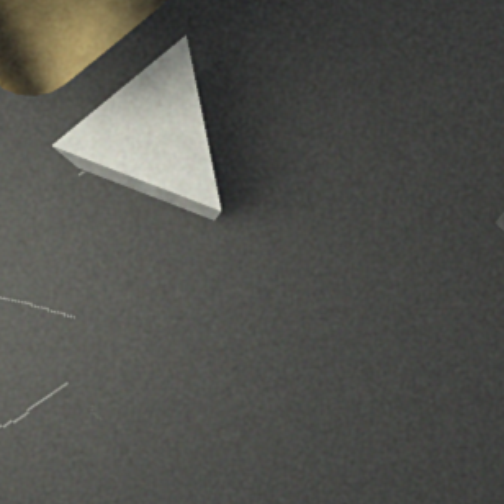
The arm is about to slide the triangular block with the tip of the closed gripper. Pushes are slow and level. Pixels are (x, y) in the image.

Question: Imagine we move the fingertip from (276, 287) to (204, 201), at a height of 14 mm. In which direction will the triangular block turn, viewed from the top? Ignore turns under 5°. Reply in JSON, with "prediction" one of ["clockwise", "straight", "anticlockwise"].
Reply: {"prediction": "straight"}
